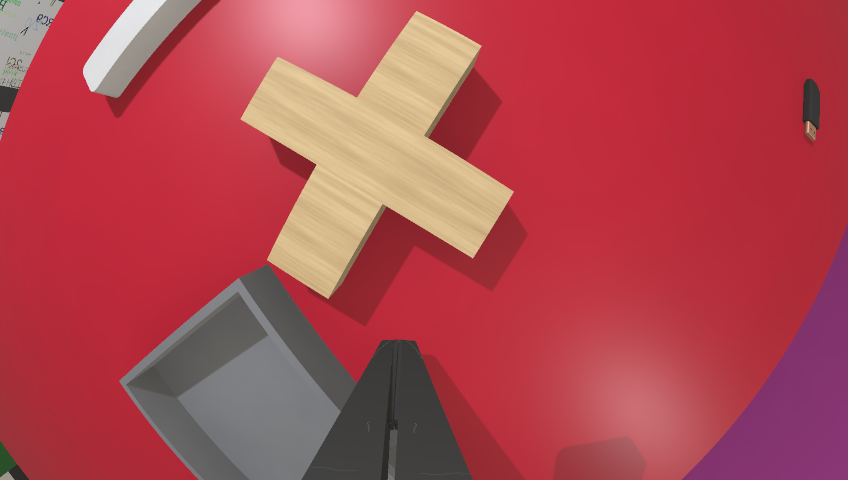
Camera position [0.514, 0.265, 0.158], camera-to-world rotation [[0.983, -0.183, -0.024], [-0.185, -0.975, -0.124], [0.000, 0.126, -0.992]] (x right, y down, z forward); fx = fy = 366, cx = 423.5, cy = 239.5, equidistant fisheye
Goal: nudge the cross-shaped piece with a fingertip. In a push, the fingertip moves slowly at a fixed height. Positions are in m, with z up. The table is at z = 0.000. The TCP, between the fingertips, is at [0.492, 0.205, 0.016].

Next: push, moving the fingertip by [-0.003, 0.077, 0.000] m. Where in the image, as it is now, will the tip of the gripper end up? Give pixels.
[353, 163]

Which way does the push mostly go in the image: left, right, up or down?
up

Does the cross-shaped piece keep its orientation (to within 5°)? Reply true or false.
false

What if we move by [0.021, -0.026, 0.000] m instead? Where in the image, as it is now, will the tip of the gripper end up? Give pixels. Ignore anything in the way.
[457, 389]

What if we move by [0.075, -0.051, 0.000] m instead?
[574, 407]

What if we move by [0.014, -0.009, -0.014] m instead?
[434, 346]

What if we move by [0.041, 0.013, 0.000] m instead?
[490, 300]

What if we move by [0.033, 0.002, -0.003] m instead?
[475, 325]

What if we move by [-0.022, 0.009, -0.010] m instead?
[349, 326]

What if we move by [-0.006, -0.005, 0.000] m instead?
[389, 359]
